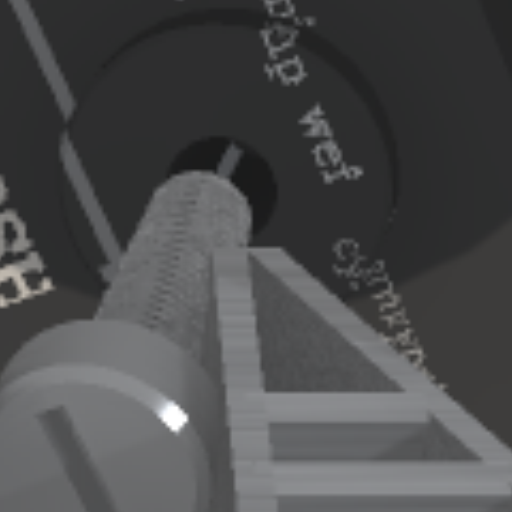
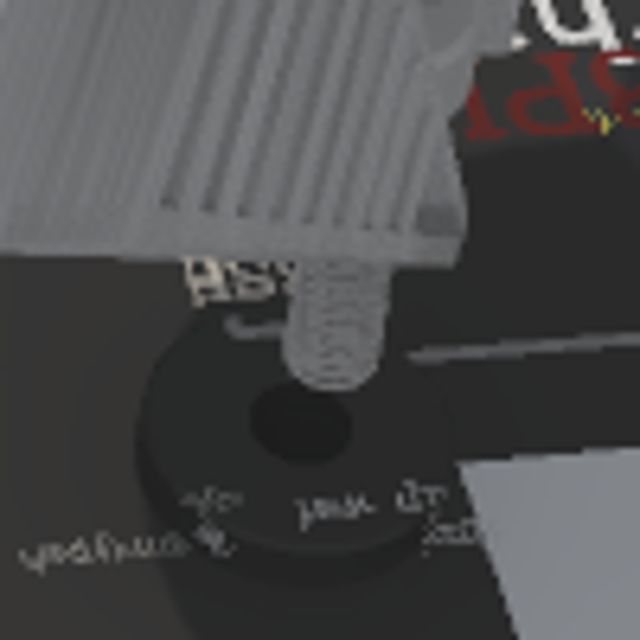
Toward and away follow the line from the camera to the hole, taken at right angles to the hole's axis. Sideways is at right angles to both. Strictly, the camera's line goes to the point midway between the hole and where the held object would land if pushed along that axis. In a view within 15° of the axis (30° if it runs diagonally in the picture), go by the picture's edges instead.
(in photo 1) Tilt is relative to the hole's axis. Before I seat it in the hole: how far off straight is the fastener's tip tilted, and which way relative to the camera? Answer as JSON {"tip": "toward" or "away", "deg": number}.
{"tip": "toward", "deg": 5}
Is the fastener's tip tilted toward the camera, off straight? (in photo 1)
Yes.
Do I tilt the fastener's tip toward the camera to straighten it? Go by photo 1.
No.
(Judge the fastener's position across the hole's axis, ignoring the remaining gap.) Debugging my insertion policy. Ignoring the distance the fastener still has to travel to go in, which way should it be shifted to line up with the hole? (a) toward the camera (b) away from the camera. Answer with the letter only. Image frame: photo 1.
b
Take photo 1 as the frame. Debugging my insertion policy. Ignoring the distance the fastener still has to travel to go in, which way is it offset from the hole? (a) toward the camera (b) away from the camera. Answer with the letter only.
a
